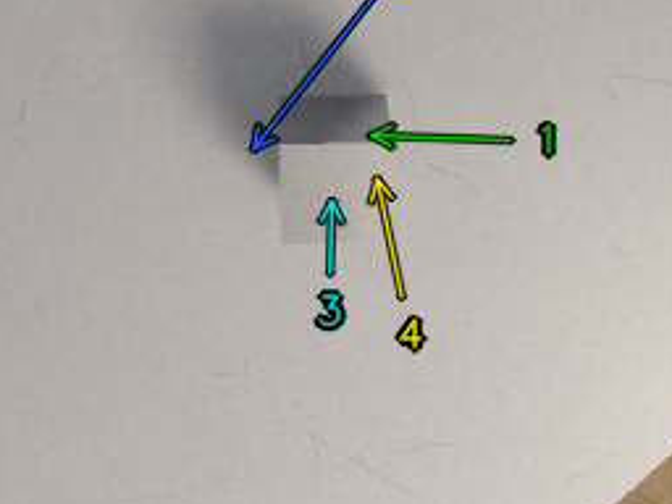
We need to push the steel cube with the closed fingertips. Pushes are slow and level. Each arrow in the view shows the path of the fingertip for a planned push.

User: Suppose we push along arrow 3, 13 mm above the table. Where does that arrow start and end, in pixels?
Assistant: From [330, 273] to [332, 200]

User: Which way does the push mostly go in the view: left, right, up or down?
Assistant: up

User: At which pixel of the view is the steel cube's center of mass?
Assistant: [333, 169]

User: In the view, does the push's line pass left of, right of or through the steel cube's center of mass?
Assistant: Through it

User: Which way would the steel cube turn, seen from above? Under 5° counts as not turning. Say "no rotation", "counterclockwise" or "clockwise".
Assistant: no rotation
